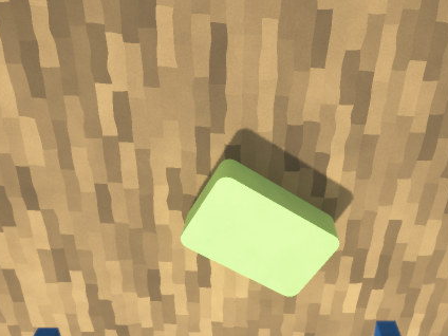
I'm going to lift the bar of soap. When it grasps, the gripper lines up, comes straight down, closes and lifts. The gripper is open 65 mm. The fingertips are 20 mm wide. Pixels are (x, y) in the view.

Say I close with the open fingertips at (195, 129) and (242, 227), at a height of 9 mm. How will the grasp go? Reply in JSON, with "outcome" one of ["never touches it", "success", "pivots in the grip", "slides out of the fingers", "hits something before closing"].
{"outcome": "hits something before closing"}
